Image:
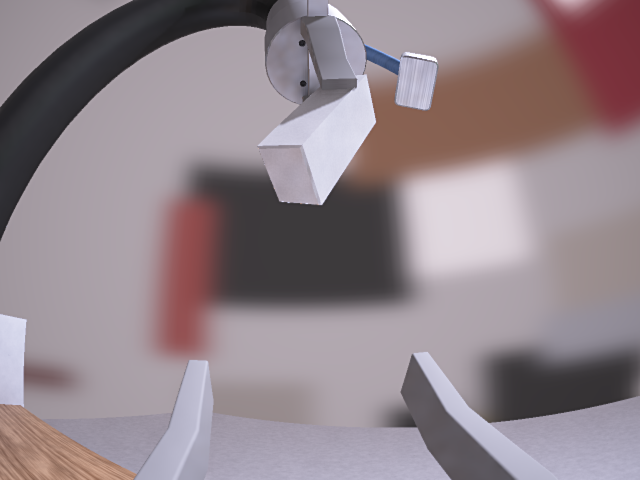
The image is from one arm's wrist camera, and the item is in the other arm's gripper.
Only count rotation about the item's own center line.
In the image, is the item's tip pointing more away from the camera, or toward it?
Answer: Toward
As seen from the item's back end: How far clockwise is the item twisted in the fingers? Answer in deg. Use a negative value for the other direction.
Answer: 16
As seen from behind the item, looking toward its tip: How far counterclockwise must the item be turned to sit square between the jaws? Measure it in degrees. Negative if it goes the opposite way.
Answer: 16
